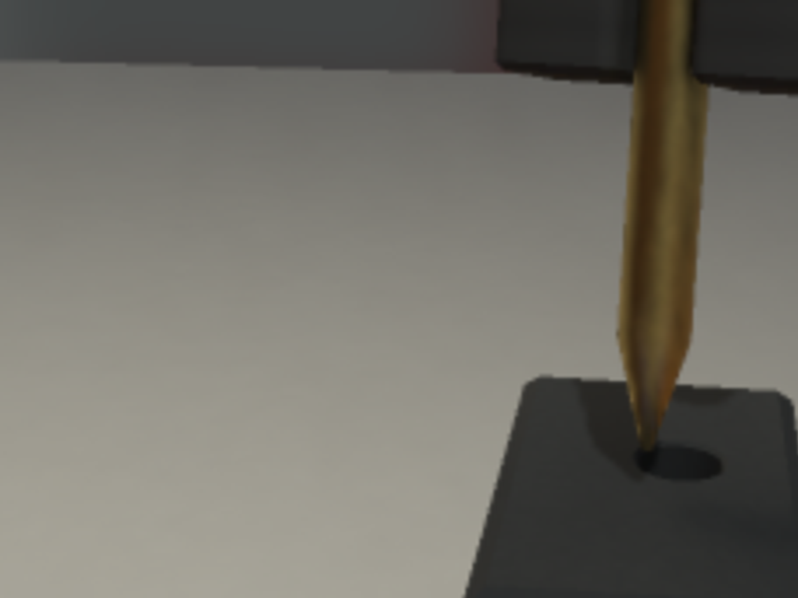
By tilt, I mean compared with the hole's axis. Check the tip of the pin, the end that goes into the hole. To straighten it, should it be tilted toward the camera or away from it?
Away from it
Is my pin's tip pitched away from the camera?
No.
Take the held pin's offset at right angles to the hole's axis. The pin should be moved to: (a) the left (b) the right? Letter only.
b
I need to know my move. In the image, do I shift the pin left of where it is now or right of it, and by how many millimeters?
Right of it, 2.2 mm
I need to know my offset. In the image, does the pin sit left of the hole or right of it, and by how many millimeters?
Left of it, 2.2 mm
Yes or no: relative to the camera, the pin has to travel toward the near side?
No
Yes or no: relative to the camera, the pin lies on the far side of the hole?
No
